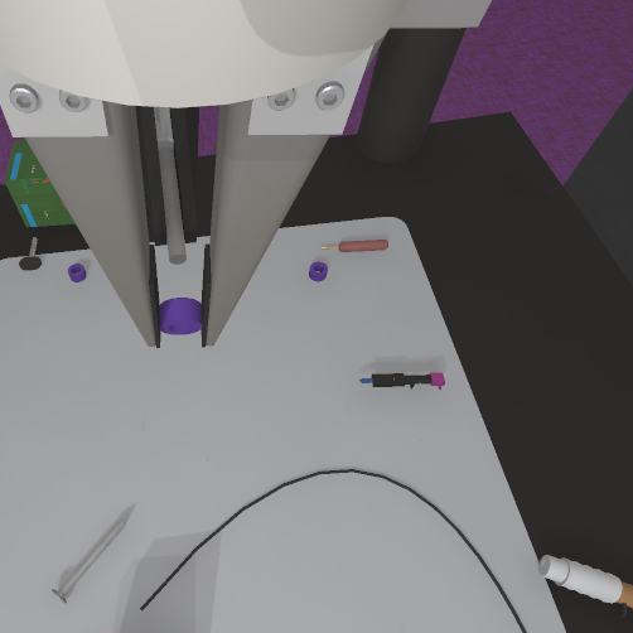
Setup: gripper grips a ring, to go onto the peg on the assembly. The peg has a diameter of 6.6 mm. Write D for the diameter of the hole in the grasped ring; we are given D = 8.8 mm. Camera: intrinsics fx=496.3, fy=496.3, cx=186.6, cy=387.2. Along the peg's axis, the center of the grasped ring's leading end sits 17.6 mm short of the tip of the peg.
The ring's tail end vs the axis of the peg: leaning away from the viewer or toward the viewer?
away
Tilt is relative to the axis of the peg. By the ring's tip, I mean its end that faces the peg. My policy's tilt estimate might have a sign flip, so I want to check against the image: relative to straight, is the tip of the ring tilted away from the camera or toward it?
The tip is tilted toward the camera.
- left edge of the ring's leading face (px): (159, 307)
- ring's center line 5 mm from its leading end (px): (180, 318)
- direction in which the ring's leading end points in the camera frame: [-0.05, -0.97, 0.23]
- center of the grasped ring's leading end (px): (180, 305)
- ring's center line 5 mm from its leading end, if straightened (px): (181, 318)
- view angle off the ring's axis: 67°
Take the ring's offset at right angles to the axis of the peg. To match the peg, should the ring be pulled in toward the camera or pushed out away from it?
Pulled in
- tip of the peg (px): (177, 259)
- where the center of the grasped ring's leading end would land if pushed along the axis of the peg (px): (175, 264)
